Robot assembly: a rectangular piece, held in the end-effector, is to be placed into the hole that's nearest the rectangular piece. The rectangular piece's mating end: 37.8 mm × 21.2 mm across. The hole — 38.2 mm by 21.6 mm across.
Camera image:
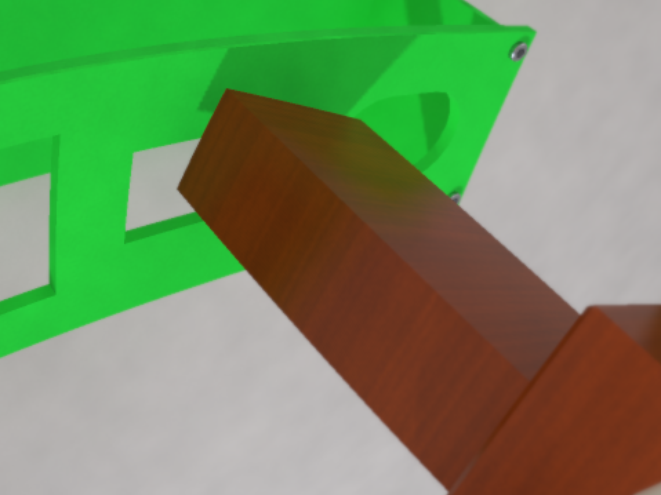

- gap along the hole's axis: 8.8 mm
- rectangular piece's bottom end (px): x=273, y=150
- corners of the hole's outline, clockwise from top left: x=133, y=152, x=296, y=120, x=274, y=202, x=124, y=244
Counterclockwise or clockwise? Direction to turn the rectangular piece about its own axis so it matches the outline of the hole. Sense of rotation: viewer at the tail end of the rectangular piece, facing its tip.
counterclockwise
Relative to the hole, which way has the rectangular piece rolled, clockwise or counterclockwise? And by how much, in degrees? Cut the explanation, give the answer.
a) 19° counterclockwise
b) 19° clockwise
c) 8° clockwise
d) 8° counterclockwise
b
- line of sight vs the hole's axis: 47°
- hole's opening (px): x=210, y=179
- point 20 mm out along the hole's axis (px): x=260, y=234
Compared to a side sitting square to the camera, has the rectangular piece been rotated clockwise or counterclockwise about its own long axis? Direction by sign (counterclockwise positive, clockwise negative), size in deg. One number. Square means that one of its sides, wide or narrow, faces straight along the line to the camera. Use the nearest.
24
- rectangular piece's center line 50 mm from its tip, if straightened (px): x=432, y=307
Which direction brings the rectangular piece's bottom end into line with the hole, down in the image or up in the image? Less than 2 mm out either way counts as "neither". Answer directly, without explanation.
down
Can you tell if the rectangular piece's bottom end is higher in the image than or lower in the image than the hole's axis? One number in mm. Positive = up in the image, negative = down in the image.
13.0
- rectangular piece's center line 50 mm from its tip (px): x=432, y=307
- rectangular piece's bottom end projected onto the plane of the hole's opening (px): x=251, y=128
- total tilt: 0°
